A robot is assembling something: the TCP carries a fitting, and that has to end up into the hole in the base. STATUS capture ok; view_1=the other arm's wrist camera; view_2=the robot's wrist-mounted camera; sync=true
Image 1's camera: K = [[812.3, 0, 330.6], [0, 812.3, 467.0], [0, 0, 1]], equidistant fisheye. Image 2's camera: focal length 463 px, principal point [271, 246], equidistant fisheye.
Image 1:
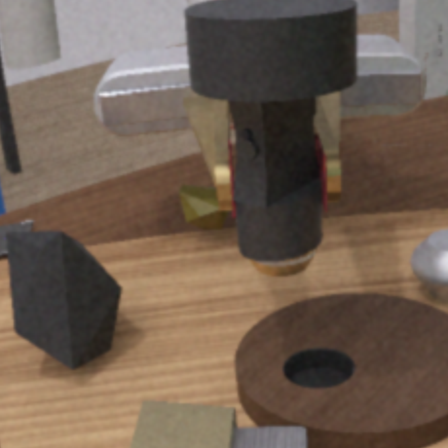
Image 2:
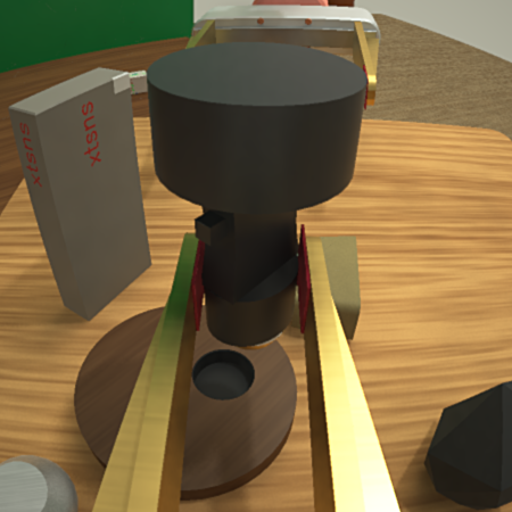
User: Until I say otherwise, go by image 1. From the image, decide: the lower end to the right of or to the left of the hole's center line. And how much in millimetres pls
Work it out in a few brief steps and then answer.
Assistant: Lower end at [281, 264], hole at [318, 367]
Gap along the axis ≈ 34.5 mm
Pushed straight in, it lands at [287, 357]
Its miss has a component of 31.3 px to the left
Scale that way ≈ 3.07 px/mm
Offset = 31.3 / 3.07 = 10.2 mm
So: 10.2 mm left

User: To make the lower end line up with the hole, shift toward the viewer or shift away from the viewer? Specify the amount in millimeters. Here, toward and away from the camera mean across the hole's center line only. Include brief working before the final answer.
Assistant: Image 1: lower end at [281, 264], hole at [318, 367]
Image 2: lower end at [250, 329], hole at [223, 373]
Let g be the gap along the axis, d the offset away from image 1's camera, and s the offset to the right in image 1
s ≈ -10.2 mm
In image 1 it looks 32.1 mm out along the axis: 0.83 g + 0.56 d + 0.01 s = 32.1
In image 2 it looks 13.2 mm out along the axis: 0.58 g - 0.81 d + 0.13 s = 13.2
Solving: g = 34.3 mm, d = 6.6 mm
So: 6.6 mm toward

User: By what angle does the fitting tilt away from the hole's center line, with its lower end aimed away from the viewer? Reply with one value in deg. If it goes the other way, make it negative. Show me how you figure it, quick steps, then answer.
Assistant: If it were straight, the fitting would be seen about 63° from end-on
It's seen about 63° from end-on
Its upper end leans 63 - 63 = 0°
So: 0
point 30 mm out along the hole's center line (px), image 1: [316, 285]
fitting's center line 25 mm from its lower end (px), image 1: [278, 188]
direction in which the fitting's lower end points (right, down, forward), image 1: [0.01, 0.75, 0.67]
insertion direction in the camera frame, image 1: [0.02, 0.75, 0.66]
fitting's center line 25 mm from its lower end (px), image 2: [251, 268]
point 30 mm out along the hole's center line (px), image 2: [220, 320]
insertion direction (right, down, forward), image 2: [-0.05, 0.78, 0.63]
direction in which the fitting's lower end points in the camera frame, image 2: [-0.04, 0.78, 0.62]
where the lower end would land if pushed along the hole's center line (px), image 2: [249, 390]
